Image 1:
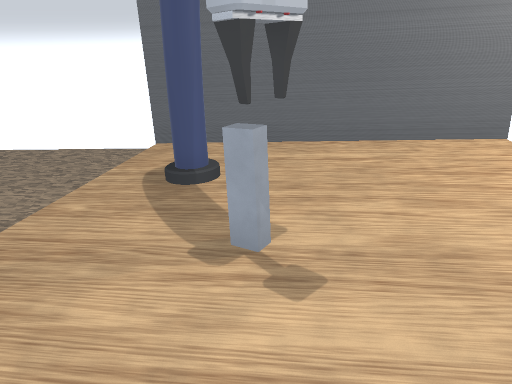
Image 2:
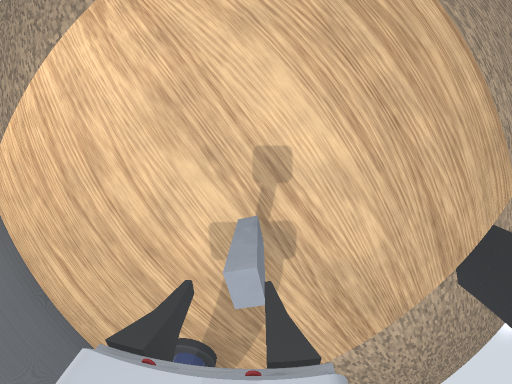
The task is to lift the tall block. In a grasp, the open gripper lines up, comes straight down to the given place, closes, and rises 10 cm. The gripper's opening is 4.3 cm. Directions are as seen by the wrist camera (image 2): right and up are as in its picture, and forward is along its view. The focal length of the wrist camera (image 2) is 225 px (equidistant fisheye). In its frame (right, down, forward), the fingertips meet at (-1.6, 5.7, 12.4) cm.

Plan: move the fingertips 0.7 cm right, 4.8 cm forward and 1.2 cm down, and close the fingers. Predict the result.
It's held firmly, and lifts cleanly.

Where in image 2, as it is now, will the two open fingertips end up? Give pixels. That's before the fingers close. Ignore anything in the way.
(217, 276) and (270, 276)

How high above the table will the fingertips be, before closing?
10.0 cm

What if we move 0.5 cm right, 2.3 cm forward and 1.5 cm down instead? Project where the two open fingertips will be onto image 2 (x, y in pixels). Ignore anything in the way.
(209, 292) and (270, 293)

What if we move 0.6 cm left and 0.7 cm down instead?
(184, 296) and (254, 298)

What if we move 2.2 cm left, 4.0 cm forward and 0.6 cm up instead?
(178, 257) and (232, 259)

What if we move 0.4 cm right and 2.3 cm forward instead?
(206, 273) and (268, 274)
